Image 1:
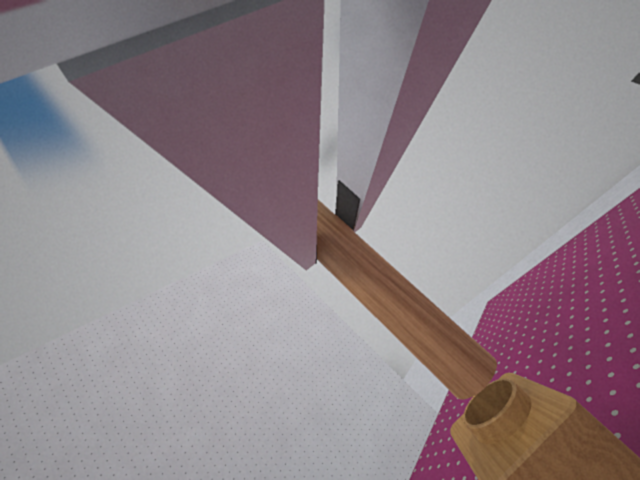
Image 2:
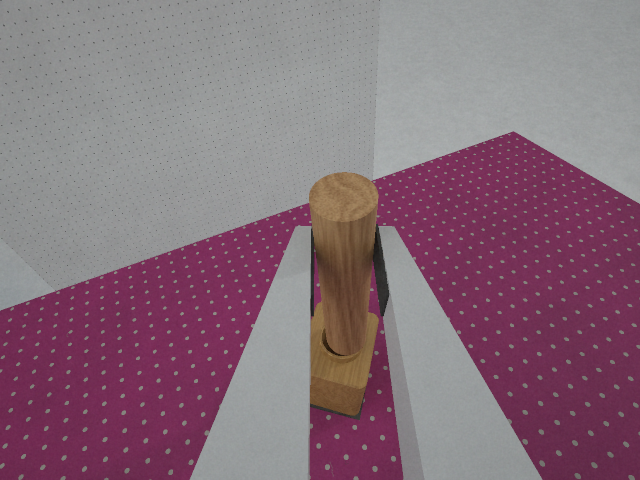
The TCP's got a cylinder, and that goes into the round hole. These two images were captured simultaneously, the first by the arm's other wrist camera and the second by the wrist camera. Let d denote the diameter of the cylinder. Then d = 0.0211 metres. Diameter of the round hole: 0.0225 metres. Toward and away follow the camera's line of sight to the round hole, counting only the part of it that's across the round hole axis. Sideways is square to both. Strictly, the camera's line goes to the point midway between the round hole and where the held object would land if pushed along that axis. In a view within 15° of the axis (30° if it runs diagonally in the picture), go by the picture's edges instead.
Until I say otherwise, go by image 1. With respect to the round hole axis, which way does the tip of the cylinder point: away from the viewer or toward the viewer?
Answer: away

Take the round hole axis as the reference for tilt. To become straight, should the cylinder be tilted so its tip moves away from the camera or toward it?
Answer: It should be tilted so its tip moves toward the camera.

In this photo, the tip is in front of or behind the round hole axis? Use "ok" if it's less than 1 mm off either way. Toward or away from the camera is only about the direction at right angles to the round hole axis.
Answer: in front

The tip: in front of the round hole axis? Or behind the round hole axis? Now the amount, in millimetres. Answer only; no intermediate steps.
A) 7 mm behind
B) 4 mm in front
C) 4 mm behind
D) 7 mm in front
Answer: B
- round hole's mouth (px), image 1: [487, 401]
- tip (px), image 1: [474, 376]
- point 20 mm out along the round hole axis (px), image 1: [445, 358]
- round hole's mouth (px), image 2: [341, 337]
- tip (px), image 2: [346, 335]
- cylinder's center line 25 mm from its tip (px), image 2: [345, 314]
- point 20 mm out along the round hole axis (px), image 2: [343, 318]
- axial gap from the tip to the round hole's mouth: 10 mm
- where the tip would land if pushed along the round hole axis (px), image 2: [344, 344]
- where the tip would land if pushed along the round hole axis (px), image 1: [496, 399]

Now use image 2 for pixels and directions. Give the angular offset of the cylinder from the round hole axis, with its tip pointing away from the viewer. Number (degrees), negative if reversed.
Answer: +5.1

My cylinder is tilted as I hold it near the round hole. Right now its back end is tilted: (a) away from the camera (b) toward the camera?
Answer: b
